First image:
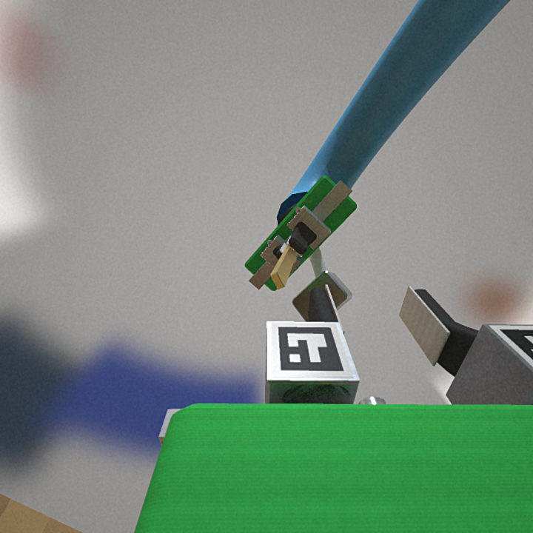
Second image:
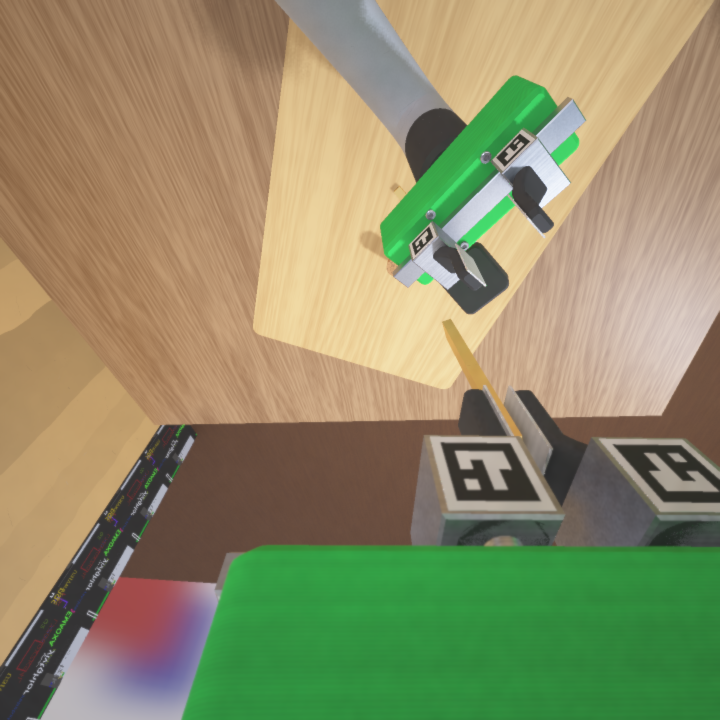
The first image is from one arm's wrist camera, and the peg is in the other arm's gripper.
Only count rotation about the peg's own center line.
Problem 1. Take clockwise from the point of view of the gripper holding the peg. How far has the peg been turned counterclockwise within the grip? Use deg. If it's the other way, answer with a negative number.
21
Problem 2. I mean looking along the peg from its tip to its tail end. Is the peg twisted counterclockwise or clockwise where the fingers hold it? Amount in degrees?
clockwise, 21°
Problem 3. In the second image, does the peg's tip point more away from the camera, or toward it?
away
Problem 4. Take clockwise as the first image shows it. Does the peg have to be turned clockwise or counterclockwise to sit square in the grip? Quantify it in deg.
counterclockwise, 21°
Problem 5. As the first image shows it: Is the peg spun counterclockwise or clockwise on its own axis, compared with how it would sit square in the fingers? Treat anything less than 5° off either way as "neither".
clockwise
